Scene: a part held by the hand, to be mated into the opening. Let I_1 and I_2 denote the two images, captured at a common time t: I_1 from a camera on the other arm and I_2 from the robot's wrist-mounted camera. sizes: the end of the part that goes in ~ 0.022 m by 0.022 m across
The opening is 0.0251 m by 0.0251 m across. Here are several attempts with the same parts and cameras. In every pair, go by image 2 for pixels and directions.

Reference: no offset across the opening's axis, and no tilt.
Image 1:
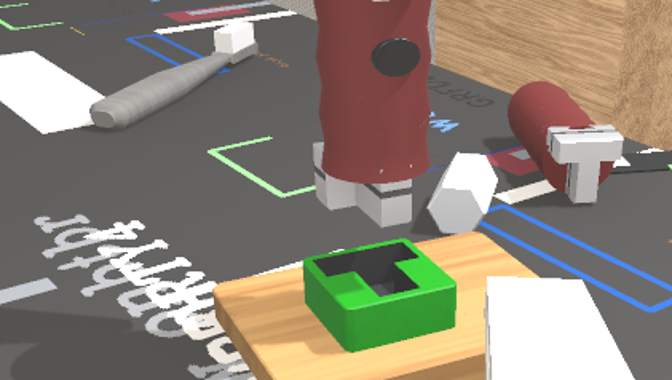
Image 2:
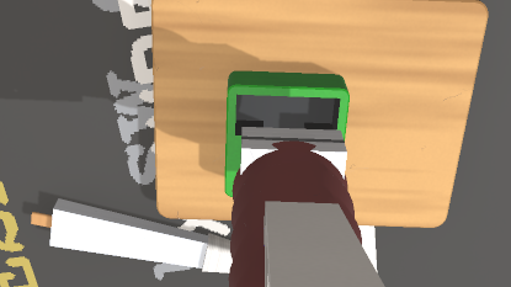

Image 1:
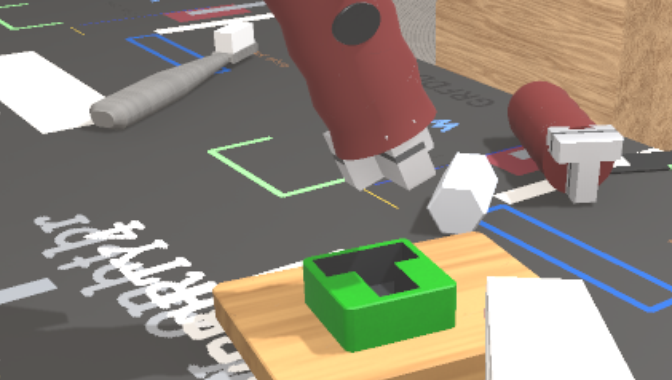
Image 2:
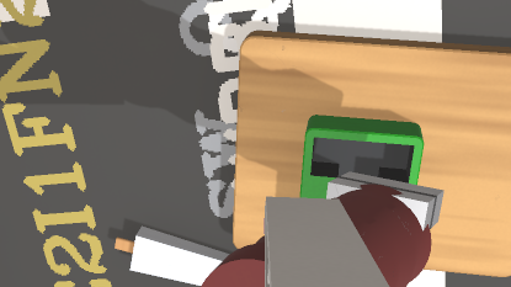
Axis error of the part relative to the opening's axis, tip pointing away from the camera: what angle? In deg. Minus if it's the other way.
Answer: 10.7

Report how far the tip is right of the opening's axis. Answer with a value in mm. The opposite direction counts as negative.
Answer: 7.3
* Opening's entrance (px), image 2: (357, 188)
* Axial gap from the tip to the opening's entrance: 23.8 mm
